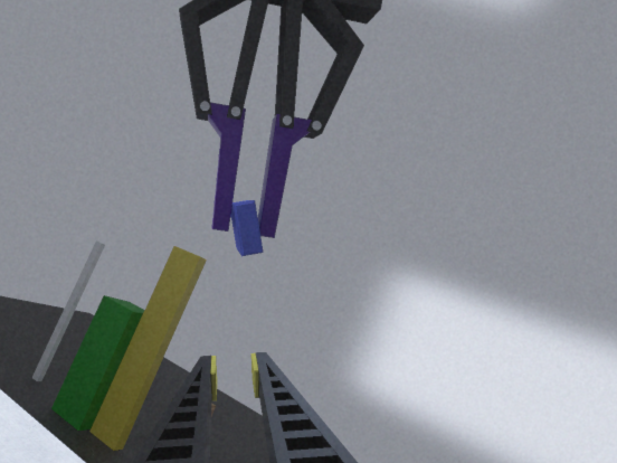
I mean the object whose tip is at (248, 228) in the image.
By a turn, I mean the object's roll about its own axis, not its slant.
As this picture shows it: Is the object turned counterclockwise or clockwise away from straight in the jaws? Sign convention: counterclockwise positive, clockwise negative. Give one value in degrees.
18

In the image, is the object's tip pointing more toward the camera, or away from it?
toward

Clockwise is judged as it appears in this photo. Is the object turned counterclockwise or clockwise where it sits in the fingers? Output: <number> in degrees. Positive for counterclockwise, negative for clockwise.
18

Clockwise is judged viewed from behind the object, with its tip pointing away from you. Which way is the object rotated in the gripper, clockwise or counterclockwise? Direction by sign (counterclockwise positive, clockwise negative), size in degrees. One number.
-18

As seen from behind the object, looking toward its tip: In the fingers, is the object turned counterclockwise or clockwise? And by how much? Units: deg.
clockwise, 18°
